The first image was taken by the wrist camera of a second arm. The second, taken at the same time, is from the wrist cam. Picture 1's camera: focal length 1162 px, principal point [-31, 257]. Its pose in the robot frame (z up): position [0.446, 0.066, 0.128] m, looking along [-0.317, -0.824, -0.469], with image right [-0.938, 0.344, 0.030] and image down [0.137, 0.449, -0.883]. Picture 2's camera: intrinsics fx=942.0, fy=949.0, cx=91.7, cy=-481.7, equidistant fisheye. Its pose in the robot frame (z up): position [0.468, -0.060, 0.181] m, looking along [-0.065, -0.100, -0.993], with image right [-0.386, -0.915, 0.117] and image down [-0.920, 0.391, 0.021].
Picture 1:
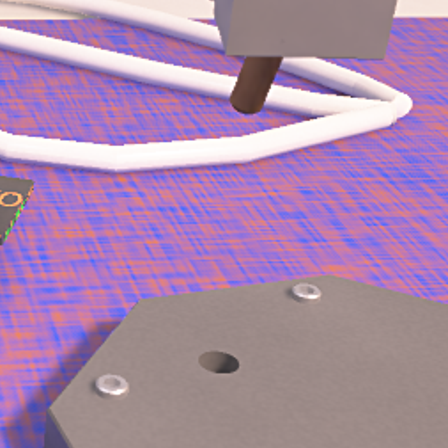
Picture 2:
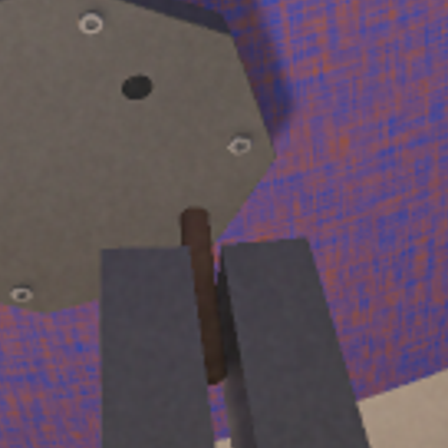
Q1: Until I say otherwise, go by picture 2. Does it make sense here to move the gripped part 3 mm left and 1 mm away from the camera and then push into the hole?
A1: Not yet. Swing the gripped part's tail end 9 degrees right and 10 degrees towards the camera, pivoting on its tip. Then make that move, and push it straight in.
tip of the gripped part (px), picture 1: [243, 109]
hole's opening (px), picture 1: [218, 362]
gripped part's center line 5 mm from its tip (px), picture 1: [258, 72]
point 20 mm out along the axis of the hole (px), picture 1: [239, 227]
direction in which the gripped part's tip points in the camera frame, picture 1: [-0.22, 0.79, 0.56]
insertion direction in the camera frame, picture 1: [-0.03, 0.88, 0.47]
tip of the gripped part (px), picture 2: [193, 211]
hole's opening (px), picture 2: [137, 87]
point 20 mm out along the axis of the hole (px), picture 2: [158, 158]
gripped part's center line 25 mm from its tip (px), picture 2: [208, 359]
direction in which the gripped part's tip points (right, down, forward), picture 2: [0.00, -0.22, 0.97]
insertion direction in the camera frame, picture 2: [-0.12, -0.02, 0.99]
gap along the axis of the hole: 35 mm
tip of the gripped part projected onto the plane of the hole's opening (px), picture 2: [151, 81]
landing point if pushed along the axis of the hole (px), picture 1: [207, 352]
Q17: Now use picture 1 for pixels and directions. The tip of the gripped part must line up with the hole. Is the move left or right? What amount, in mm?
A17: right, 2 mm
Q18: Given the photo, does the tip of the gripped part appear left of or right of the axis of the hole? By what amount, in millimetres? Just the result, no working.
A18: left, 2 mm
